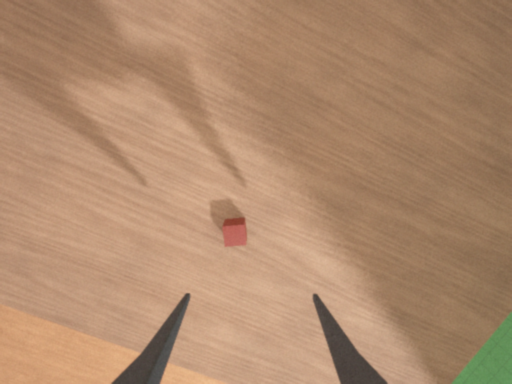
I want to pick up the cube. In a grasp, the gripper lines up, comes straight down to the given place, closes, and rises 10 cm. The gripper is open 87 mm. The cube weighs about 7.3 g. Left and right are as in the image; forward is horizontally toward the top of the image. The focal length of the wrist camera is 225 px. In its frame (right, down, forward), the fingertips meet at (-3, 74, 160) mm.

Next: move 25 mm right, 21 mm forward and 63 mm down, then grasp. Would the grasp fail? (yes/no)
yes

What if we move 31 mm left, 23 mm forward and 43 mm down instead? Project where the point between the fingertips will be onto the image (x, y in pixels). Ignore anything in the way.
(216, 240)

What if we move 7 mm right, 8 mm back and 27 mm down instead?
(260, 282)

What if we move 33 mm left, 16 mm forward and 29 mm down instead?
(212, 255)

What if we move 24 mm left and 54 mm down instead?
(227, 257)
